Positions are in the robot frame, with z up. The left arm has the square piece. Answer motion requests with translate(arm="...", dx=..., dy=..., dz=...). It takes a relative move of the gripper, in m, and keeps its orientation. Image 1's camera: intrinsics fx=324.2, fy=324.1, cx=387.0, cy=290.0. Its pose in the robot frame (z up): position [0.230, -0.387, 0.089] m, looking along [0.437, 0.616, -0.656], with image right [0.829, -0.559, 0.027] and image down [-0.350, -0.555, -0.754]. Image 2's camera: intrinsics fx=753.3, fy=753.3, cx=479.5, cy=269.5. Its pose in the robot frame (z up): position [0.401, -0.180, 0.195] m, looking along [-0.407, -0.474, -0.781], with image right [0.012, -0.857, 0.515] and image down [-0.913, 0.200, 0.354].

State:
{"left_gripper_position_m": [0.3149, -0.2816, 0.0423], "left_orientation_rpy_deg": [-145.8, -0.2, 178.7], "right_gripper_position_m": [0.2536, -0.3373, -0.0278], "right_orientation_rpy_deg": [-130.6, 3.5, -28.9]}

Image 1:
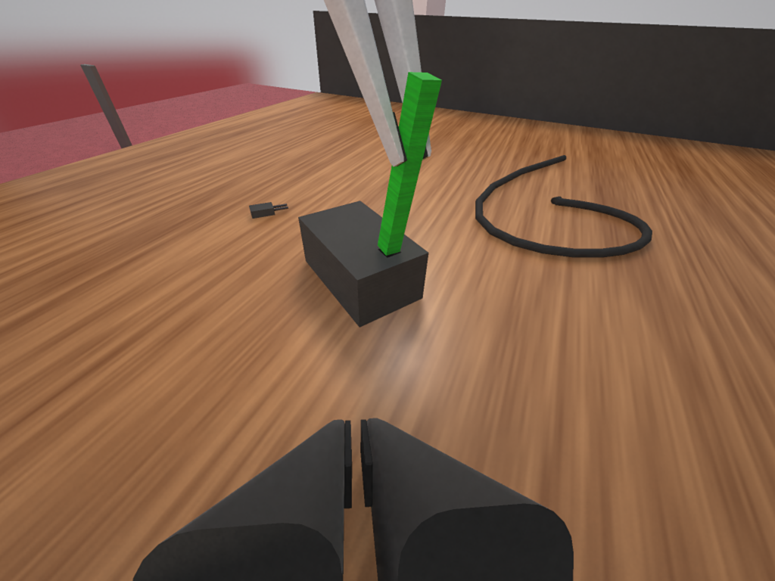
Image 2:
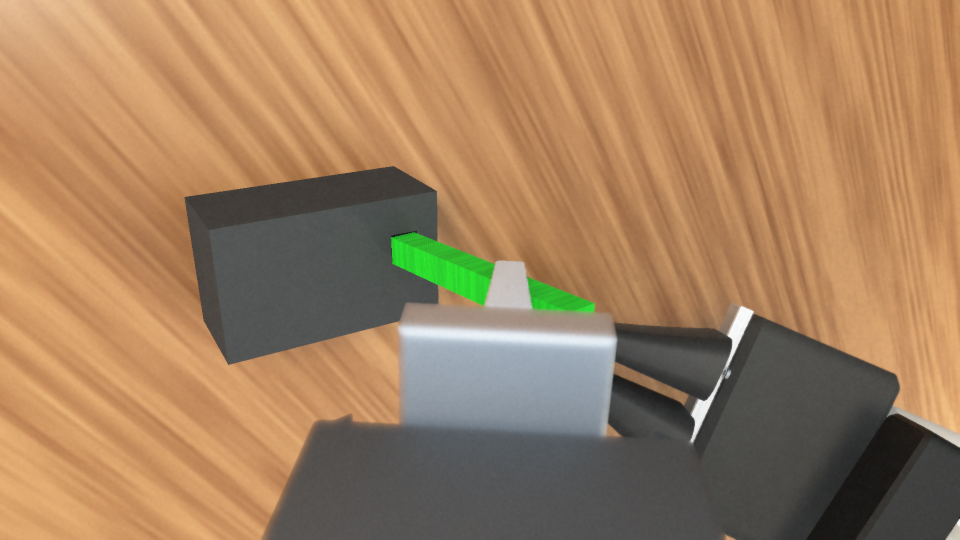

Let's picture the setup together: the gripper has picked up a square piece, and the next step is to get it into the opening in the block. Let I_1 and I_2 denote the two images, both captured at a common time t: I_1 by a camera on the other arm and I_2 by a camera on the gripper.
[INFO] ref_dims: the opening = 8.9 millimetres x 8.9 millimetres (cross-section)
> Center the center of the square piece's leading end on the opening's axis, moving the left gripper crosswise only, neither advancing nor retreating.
translate(arm="left", dx=0.0000, dy=-0.0008, dz=0.0000)
